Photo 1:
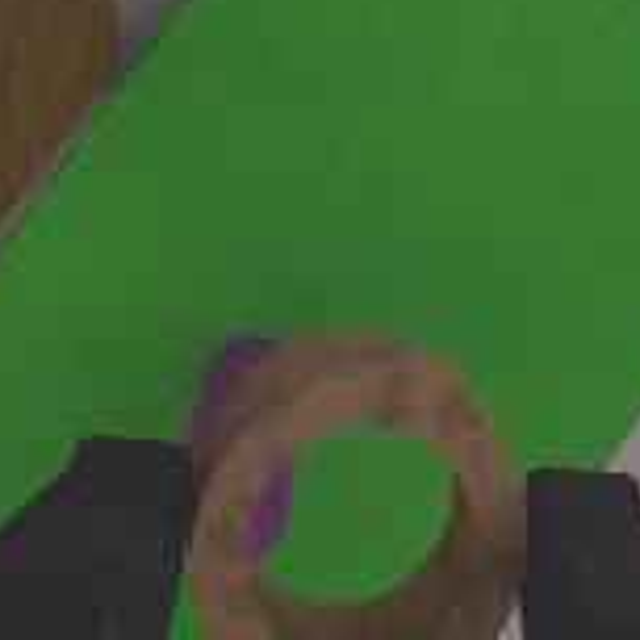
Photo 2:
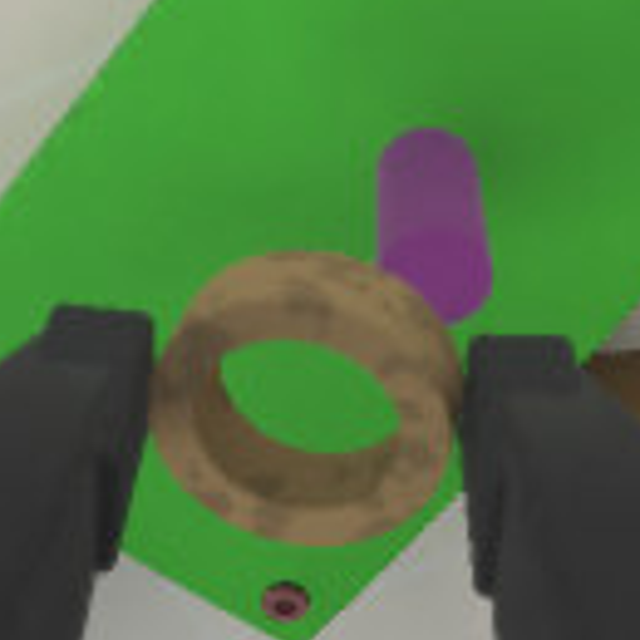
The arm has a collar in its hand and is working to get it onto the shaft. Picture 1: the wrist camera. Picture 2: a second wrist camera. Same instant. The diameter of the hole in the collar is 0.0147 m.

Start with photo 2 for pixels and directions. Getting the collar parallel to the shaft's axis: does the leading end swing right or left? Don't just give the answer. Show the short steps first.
Leading end at (318,373)
10 mm back along its center line: (288,446)
If it were straight, that would be at (314,446)
The difference has a component of 25.8 px left
At about 14.81 px/mm, that's 25.8 / 14.81 = 1.7 mm
Its rear end leans asin(1.7 / 10) = 10° that way, so its leading end points right
Answer: Left
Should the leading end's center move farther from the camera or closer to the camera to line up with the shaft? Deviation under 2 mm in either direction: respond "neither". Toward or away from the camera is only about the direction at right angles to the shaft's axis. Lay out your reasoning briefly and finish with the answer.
Photo 2: leading end at (318,373), shaft at (435,278)
Photo 1: leading end at (345,491), shaft at (227,505)
Let g be the gap along the axis, d the offset away from photo 2's camera, and s the offset to the right in photo 2
s ≈ -8.9 mm
In photo 2 it looks 6.5 mm out along the axis: 0.48 g + 0.88 d + 0.06 s = 6.5
In photo 1 it looks -2.5 mm out along the axis: 0.45 g - 0.87 d + 0.22 s = -2.5
Solving: g = 6.9 mm, d = 4.2 mm
Answer: Closer
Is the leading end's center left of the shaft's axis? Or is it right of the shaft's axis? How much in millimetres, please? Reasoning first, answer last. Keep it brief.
Leading end at (318,373), shaft at (435,278)
Gap along the axis ≈ 7.0 mm
Pushed straight on, it lands at (320,327)
Its miss has a component of 116.3 px left
Scale that way ≈ 13.13 px/mm
Offset = 116.3 / 13.13 = 8.9 mm
Answer: 8.9 mm left
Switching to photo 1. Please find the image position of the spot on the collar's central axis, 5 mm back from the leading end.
(356,528)
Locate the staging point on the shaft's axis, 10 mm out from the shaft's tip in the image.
(210,581)
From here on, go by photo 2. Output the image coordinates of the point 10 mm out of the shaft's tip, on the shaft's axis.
(441,343)
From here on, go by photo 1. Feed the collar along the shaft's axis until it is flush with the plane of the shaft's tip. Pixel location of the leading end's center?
(349,443)
